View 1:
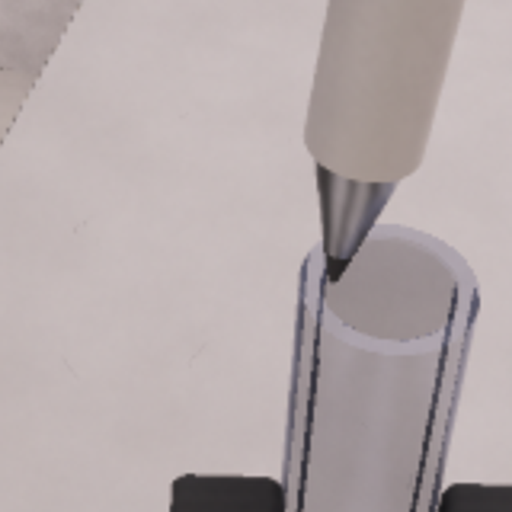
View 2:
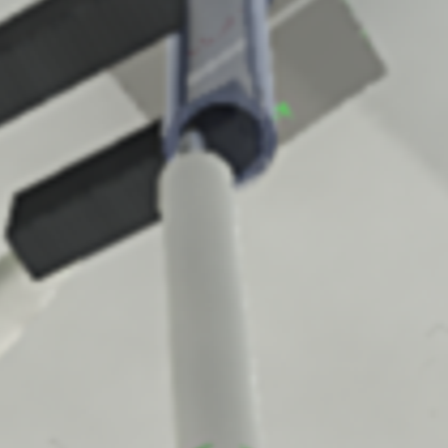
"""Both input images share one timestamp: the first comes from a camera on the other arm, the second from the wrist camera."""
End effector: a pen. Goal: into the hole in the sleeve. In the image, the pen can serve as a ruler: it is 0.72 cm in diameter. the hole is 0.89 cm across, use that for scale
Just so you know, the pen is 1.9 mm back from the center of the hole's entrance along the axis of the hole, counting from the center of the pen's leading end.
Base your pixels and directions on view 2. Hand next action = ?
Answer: Tilt the pen's back end 2° to the left and 4° nearer to the camera, pivoting on its leading end. Shift the pen 3.1 mm to the right and 2.8 mm further from the camera. Then push it straight in.
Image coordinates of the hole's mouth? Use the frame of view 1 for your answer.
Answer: (389, 285)
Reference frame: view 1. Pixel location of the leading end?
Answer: (332, 278)
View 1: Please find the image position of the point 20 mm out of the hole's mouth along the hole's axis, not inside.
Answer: (426, 38)
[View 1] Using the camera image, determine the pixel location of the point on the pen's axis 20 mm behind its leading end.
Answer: (390, 24)
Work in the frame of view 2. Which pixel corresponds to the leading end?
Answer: (191, 127)
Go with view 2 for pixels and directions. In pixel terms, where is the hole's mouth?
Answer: (220, 143)
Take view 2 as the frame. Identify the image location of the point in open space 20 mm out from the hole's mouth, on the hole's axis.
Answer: (223, 233)
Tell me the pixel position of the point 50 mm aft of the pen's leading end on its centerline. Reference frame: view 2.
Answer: (216, 420)
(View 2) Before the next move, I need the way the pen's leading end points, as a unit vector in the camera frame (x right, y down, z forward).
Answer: [0.02, -0.66, 0.75]
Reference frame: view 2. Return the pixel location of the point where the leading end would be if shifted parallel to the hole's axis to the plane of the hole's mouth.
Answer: (191, 119)
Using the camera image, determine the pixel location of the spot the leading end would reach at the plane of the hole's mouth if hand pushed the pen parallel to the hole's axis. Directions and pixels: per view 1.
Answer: (330, 299)
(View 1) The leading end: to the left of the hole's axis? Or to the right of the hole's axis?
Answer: left
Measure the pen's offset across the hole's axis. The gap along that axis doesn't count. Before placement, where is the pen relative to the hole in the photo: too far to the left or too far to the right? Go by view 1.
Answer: It's too far to the left.
